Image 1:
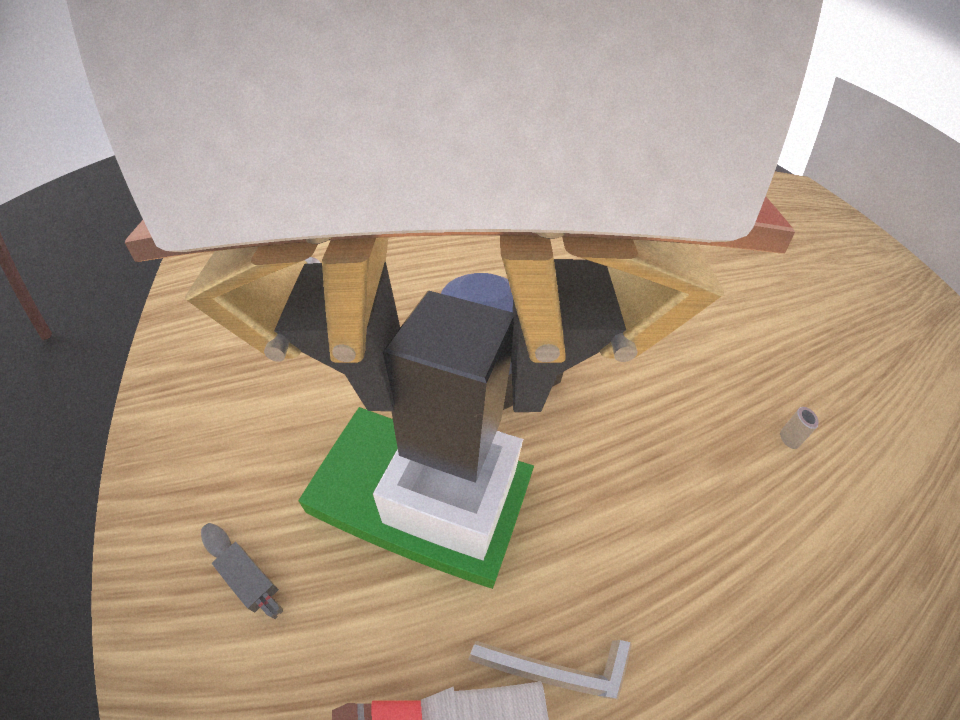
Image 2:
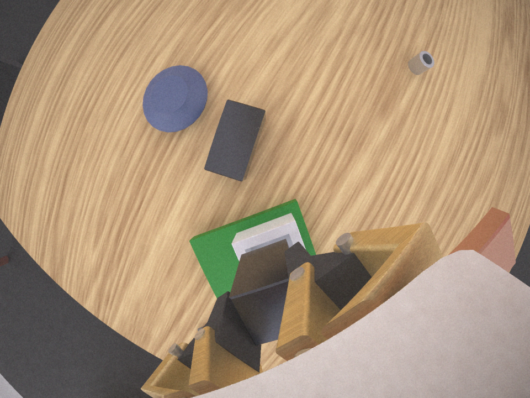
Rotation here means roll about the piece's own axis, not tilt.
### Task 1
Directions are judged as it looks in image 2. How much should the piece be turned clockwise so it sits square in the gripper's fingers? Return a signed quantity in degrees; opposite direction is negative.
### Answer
-18
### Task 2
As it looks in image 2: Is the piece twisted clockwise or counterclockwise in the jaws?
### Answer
Clockwise
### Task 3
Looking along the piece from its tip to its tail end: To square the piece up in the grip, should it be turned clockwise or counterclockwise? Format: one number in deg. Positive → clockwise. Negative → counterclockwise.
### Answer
18
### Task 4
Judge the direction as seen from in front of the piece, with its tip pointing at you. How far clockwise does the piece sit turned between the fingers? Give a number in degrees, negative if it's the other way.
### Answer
-18
